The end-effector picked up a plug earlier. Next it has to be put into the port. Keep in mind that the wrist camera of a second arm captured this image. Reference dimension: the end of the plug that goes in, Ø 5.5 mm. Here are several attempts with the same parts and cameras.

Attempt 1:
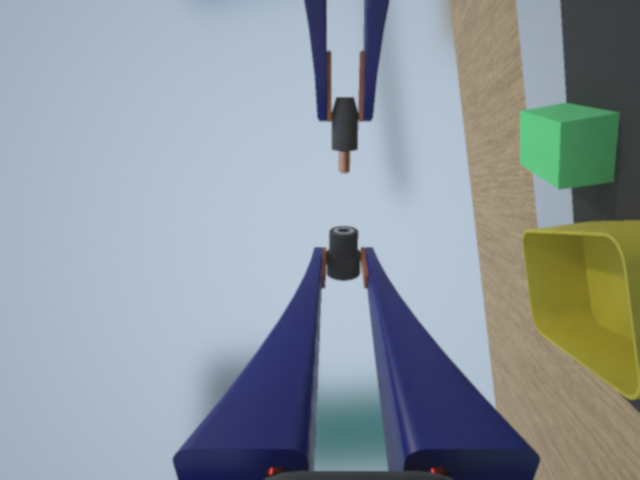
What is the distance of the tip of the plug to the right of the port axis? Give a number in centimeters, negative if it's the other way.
0.00

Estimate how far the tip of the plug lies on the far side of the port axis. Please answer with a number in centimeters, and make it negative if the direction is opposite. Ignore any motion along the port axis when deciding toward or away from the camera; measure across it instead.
0.00

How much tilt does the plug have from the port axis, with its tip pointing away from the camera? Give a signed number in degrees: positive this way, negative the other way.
0

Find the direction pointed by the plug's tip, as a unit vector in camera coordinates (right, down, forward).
[0.00, 0.93, 0.37]

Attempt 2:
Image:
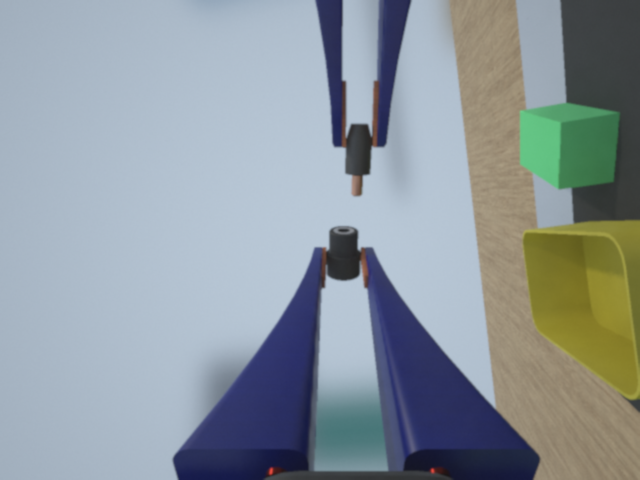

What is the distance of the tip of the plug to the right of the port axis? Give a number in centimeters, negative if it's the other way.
0.62

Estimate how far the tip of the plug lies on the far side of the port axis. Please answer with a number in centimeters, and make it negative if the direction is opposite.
0.09

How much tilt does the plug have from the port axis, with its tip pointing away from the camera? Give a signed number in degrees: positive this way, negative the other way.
-2

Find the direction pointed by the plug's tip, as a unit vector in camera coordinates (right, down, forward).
[-0.02, 0.94, 0.34]
